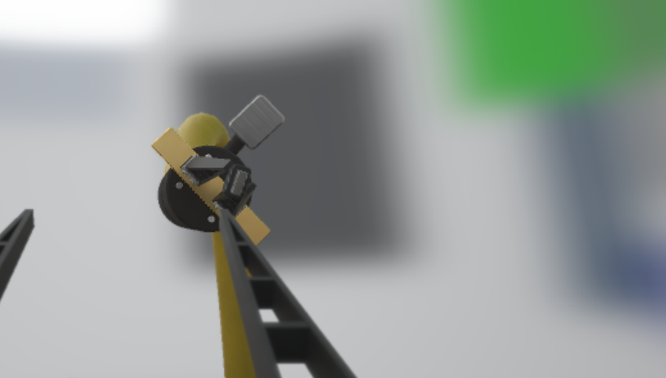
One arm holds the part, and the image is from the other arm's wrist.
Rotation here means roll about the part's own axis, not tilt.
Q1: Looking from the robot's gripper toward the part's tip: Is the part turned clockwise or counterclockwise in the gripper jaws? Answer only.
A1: Clockwise
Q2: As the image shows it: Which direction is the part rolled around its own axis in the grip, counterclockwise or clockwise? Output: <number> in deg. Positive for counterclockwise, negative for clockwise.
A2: 28
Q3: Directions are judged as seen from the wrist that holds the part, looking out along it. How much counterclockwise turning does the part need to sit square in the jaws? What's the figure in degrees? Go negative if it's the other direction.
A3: 28
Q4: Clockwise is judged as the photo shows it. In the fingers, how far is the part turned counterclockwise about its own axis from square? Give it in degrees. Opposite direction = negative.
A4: 28
